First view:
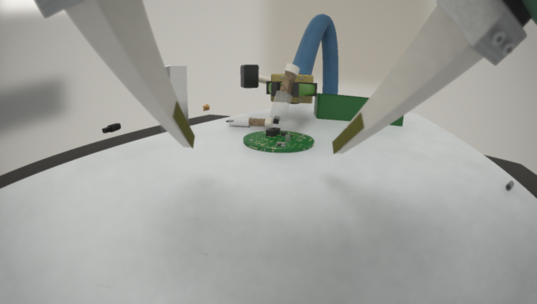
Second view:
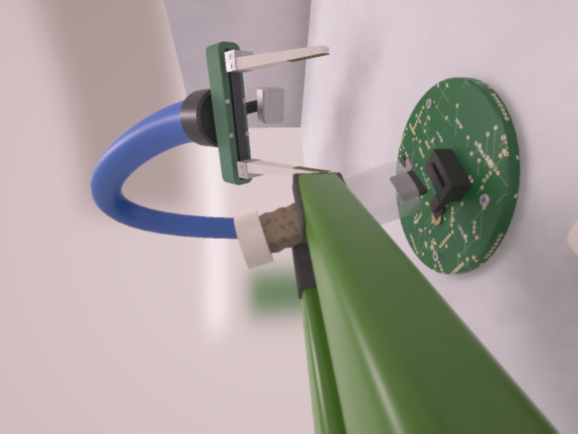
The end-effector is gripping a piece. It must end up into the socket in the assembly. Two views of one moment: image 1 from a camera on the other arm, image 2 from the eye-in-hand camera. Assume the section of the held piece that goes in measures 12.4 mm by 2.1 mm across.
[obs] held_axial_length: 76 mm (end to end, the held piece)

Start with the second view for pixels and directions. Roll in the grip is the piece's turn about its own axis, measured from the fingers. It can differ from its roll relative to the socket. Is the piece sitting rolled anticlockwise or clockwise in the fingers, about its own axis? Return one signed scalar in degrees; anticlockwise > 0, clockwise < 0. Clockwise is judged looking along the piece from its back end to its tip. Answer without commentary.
-21
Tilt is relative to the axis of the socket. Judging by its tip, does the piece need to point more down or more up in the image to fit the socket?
down
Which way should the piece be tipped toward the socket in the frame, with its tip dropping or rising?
dropping
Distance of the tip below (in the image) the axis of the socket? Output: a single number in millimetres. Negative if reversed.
2
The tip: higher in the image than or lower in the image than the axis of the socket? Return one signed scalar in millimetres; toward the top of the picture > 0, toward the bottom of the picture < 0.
-2
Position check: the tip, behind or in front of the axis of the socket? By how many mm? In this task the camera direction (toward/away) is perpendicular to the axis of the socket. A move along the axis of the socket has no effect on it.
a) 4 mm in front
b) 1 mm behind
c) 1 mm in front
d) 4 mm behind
b
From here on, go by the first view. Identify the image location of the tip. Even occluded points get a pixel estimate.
[275, 123]
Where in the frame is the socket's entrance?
[273, 128]
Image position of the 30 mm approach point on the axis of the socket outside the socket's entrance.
[273, 105]
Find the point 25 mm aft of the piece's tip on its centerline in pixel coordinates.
[281, 104]
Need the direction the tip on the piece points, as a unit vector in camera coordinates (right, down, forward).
[-0.29, 0.93, 0.20]
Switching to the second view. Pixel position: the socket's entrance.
[437, 175]
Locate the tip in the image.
[419, 181]
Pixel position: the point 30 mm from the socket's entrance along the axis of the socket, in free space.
[364, 177]
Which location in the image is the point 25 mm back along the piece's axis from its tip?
[362, 201]
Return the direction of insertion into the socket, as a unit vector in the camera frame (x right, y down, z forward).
[1.00, -0.03, 0.08]
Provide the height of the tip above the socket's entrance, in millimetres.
7
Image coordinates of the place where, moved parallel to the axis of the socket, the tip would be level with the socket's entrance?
[435, 180]
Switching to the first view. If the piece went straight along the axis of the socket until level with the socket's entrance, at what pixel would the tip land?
[275, 129]
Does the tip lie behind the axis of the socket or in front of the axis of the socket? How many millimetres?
0 mm
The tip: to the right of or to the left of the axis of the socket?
Right
